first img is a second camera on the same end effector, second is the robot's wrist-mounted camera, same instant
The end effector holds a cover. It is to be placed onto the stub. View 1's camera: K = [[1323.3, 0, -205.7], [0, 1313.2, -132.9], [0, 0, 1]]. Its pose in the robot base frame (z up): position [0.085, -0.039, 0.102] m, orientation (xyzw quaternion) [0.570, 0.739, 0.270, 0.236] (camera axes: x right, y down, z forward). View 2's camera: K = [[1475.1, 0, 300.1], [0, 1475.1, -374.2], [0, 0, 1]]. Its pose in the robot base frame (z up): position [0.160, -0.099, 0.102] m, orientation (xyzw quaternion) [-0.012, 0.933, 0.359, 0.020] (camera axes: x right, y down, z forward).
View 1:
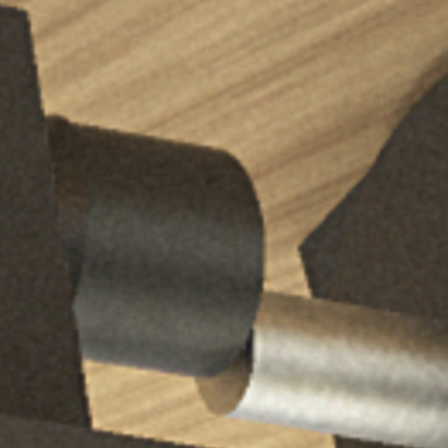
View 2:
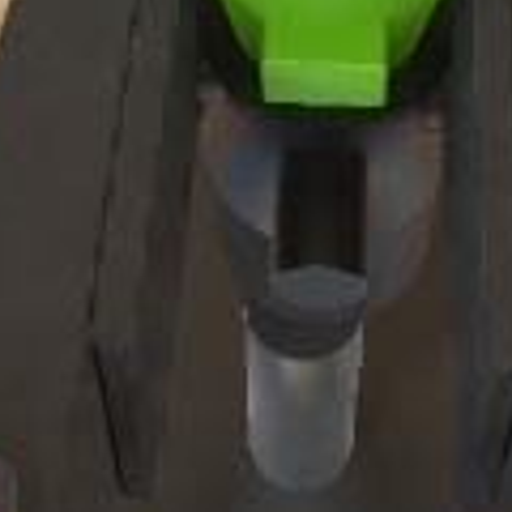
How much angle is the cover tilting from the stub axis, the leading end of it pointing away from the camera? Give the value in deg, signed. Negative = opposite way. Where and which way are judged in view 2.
0
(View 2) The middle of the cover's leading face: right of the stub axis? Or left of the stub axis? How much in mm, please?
1.2 mm right
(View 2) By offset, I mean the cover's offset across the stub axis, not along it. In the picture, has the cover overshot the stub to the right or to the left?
It has overshot to the right.
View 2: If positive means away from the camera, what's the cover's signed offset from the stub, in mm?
+6.0 mm
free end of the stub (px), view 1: (222, 348)
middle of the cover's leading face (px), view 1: (209, 261)
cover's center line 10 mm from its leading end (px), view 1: (76, 238)
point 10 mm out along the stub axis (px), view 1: (83, 324)
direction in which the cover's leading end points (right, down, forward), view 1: [0.97, 0.20, 0.13]
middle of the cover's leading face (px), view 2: (323, 215)
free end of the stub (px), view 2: (304, 297)
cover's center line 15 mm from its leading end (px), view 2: (325, 111)
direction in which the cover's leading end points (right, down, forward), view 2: [0.00, 0.74, 0.68]
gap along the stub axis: 0.2 mm
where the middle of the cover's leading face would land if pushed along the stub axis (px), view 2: (322, 217)
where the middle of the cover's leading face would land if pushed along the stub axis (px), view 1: (212, 261)
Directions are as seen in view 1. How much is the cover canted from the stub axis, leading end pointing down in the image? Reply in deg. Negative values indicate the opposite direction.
-1
